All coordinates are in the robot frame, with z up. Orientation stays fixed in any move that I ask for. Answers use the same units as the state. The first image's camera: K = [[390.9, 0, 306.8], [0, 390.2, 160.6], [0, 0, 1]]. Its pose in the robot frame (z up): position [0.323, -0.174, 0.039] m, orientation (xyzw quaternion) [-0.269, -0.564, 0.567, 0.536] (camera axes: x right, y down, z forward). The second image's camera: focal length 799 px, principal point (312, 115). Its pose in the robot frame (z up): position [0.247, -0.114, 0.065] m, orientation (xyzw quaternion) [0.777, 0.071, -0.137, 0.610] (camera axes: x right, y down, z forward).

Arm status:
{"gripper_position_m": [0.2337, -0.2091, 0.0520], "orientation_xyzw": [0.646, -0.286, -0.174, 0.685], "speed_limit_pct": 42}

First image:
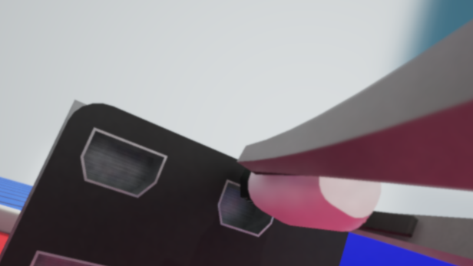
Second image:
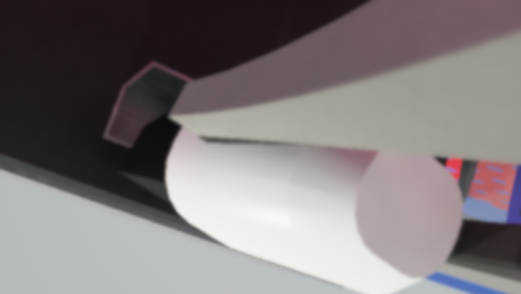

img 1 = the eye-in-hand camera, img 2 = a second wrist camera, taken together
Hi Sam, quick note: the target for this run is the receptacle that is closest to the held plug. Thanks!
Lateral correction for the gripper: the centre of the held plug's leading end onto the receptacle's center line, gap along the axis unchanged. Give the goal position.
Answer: [0.2335, -0.2089, 0.0449]
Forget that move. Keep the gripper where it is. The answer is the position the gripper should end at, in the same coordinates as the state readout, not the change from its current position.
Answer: [0.2337, -0.2091, 0.0520]
